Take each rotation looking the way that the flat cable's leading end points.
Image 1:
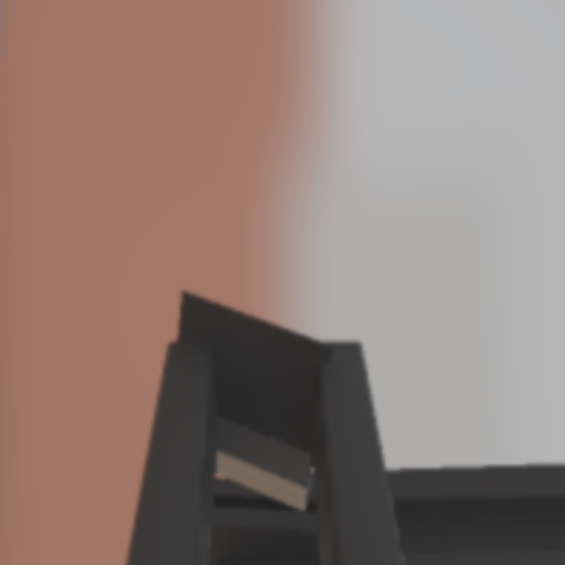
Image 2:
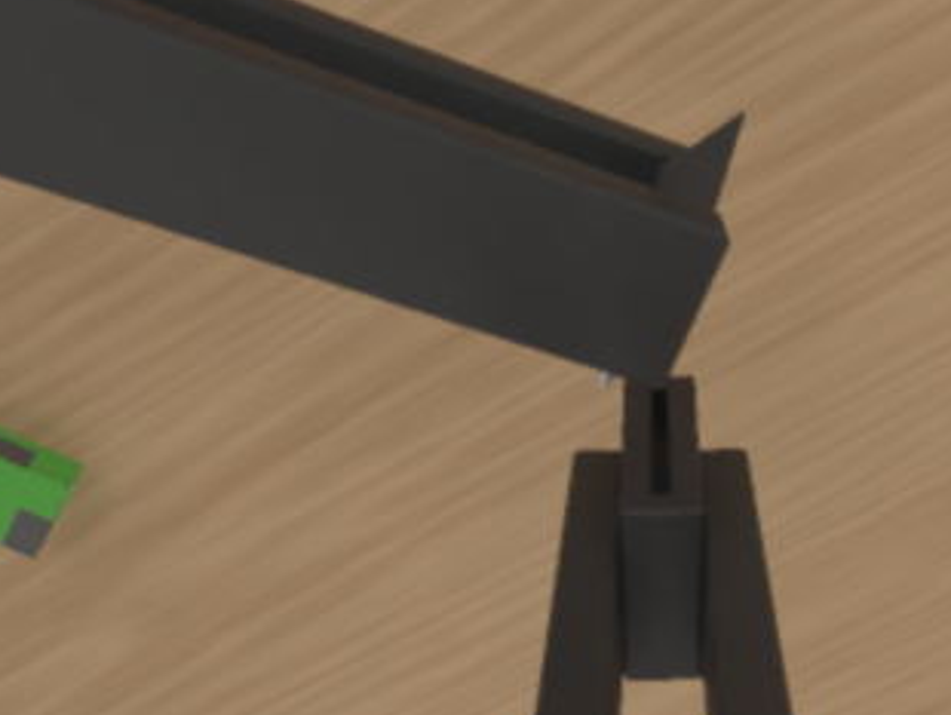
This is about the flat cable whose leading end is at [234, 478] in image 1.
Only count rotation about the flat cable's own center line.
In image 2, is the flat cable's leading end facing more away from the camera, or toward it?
away
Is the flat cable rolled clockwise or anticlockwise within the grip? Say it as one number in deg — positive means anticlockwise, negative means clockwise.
-28
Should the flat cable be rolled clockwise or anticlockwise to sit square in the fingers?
anticlockwise
